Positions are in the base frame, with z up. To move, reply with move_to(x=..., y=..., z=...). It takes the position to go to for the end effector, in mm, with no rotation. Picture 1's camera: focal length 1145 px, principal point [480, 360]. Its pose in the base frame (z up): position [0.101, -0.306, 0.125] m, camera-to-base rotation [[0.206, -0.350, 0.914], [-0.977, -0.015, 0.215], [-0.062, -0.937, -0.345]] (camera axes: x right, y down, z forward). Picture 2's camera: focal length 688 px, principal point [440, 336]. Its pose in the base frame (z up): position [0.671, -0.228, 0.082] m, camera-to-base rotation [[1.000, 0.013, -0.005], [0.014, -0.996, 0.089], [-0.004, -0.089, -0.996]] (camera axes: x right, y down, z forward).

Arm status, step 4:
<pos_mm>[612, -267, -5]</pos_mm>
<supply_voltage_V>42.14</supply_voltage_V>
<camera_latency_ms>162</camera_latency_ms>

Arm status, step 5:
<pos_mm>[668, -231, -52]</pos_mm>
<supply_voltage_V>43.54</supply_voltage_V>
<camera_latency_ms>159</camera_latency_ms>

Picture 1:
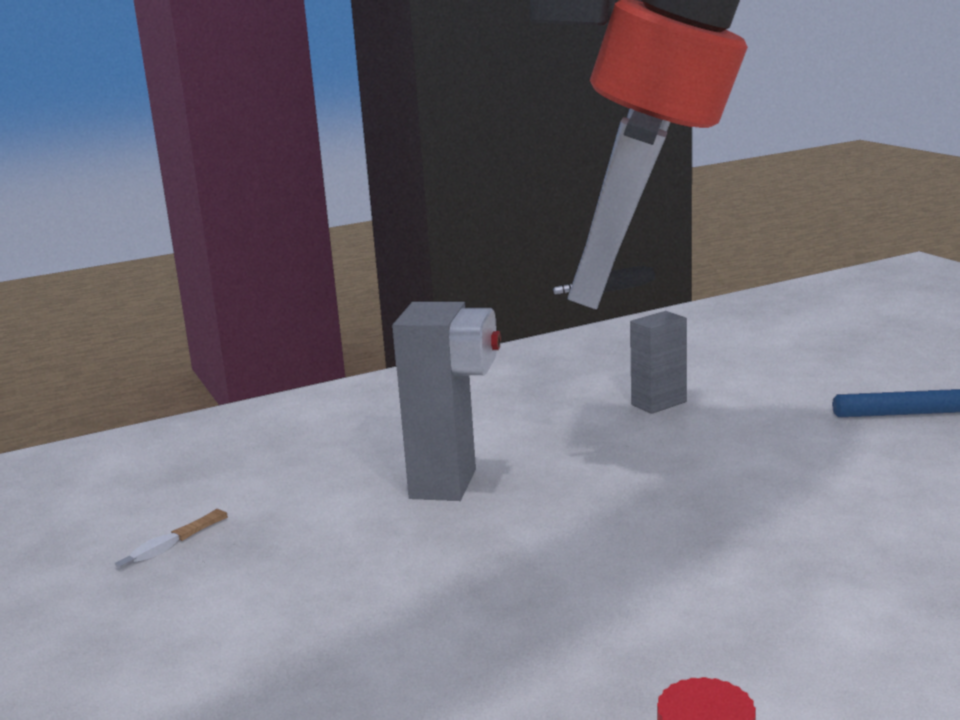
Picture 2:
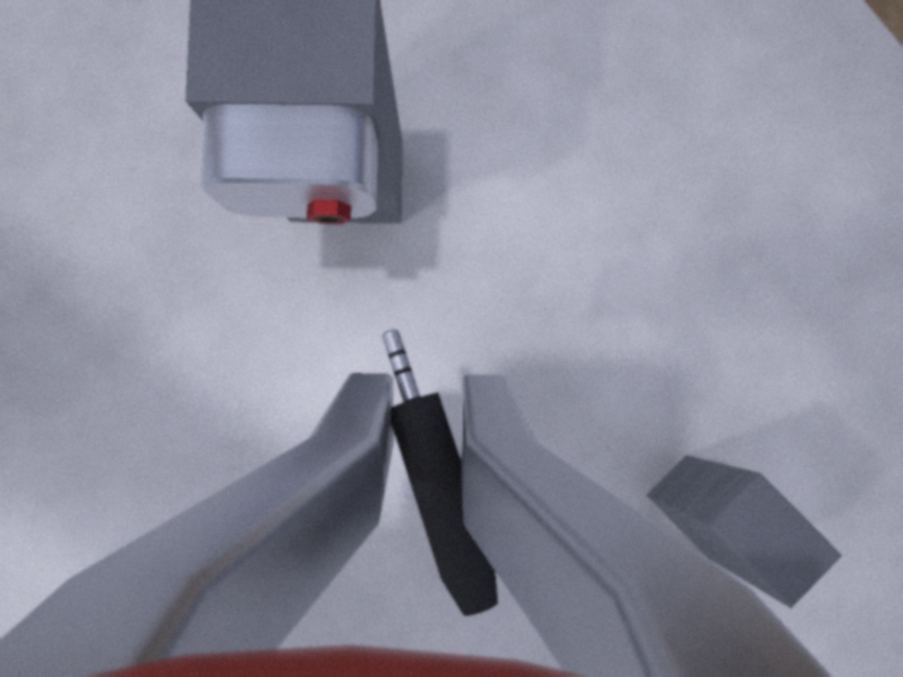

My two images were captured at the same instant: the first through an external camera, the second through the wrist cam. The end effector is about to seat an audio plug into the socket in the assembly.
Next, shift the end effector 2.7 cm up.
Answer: move_to(x=668, y=-231, z=-25)

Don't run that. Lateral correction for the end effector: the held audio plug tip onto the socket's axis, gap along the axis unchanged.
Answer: move_to(x=652, y=-231, z=-74)
